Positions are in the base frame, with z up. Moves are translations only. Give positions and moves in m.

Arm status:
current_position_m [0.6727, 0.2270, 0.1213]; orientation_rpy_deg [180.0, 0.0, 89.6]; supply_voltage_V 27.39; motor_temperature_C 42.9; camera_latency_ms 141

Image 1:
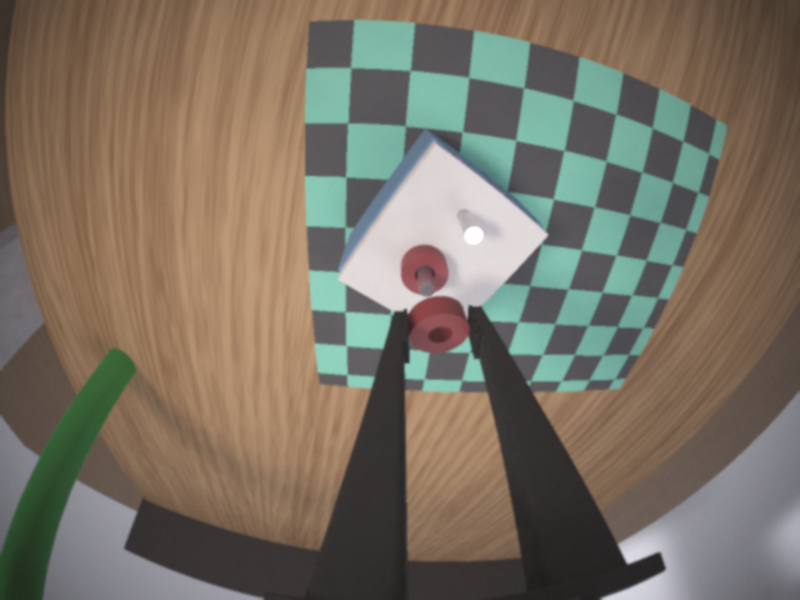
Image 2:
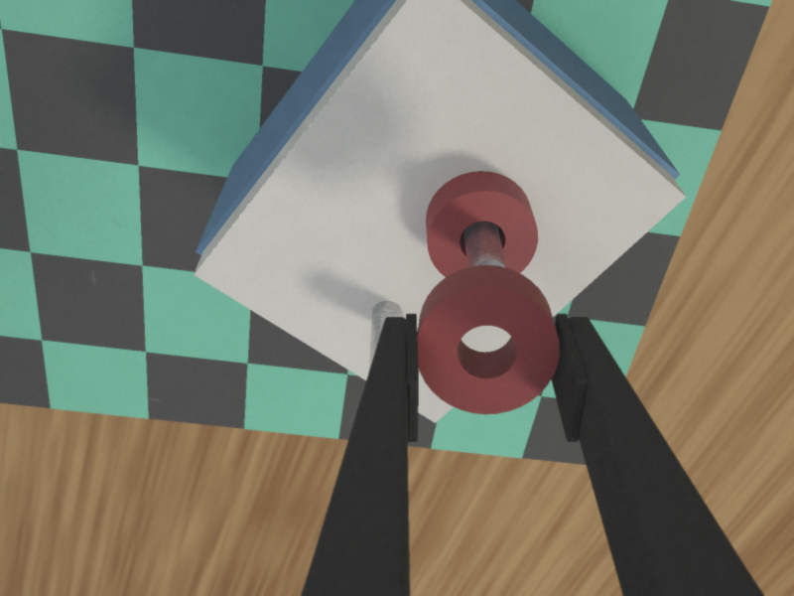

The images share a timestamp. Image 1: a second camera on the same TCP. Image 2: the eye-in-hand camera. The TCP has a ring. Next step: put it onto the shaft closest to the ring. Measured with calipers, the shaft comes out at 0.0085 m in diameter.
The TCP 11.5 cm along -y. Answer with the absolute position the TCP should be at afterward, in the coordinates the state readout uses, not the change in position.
[0.6727, 0.1120, 0.1213]
